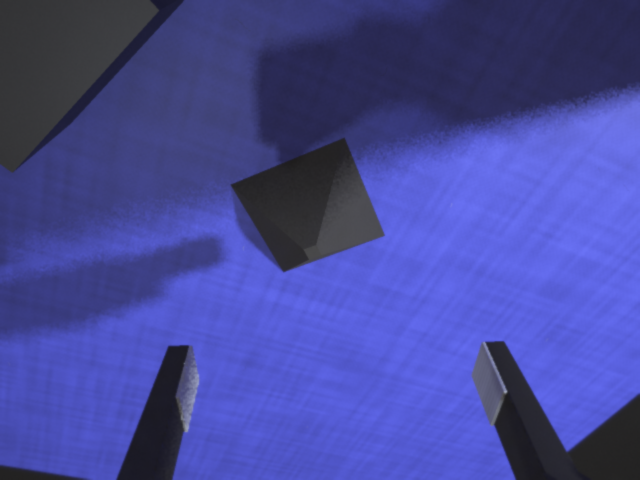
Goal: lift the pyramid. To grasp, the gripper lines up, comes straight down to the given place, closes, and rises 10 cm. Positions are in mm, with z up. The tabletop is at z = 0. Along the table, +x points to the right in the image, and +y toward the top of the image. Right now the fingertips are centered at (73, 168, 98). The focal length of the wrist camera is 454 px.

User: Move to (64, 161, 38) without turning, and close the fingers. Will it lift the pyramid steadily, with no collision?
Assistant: No

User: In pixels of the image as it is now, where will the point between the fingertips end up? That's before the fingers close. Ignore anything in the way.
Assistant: (304, 255)

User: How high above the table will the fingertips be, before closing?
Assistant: 38 mm
